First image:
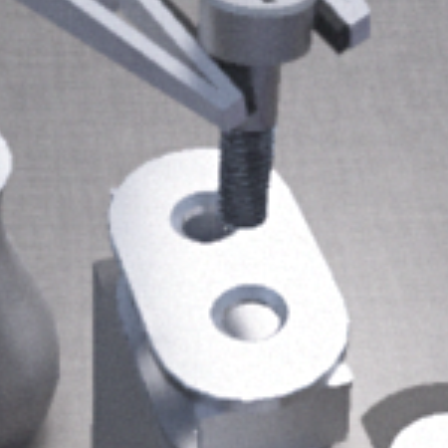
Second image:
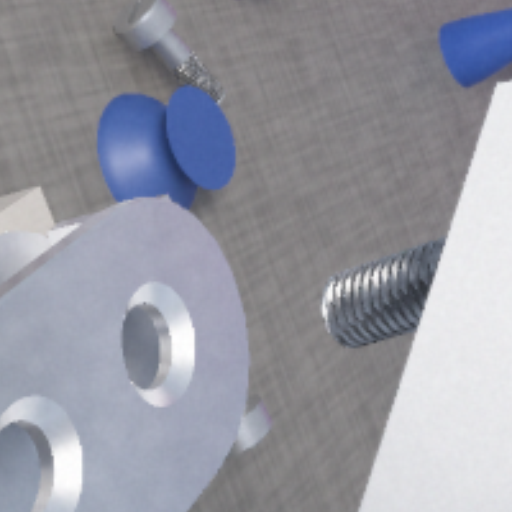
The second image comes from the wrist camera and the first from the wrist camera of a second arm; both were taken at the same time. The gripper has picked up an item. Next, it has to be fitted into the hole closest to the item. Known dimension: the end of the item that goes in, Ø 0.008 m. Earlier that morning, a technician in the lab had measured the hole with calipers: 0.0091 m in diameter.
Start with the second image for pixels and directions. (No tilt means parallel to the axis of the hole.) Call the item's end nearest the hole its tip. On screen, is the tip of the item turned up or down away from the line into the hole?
down

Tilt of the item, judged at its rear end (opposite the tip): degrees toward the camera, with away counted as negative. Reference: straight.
14°

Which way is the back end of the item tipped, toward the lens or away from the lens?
Toward the lens

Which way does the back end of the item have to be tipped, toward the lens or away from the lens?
Away from the lens

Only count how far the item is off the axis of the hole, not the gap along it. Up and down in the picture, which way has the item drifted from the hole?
Down

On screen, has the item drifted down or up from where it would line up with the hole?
Down

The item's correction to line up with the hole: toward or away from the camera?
Toward
